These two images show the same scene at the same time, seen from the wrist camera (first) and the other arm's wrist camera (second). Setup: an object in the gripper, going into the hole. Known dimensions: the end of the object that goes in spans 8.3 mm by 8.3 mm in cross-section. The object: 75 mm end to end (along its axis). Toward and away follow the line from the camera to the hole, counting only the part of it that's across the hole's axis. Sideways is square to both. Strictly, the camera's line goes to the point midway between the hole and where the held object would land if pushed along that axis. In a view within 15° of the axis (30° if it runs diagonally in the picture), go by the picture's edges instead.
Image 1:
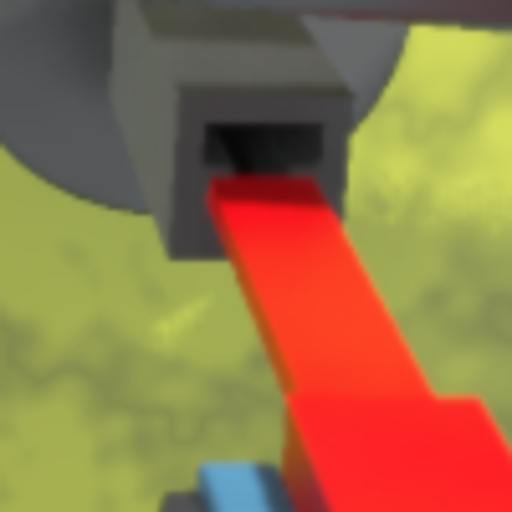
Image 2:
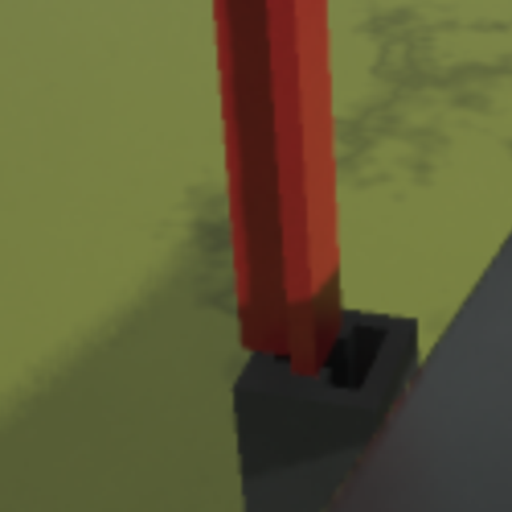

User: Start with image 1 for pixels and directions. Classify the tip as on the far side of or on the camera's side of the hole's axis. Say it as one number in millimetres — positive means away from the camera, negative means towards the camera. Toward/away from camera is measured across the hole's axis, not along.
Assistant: +3.5

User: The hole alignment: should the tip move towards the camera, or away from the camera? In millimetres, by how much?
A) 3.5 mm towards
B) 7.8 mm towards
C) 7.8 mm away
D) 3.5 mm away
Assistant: A

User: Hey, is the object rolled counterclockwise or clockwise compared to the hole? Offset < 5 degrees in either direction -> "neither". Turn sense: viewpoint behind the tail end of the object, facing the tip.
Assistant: neither

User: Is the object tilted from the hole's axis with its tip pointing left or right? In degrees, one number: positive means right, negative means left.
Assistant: 0

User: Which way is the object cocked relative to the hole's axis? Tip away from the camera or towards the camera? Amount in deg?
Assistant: Away, 1 degree
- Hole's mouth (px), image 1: (260, 179)
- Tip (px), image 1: (258, 226)
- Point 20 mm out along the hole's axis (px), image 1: (300, 258)
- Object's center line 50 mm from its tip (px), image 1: (367, 465)
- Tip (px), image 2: (288, 345)
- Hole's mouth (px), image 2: (327, 352)
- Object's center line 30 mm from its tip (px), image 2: (269, 64)
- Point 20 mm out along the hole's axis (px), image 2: (316, 171)
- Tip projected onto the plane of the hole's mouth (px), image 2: (288, 347)
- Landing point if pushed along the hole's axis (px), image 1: (257, 225)
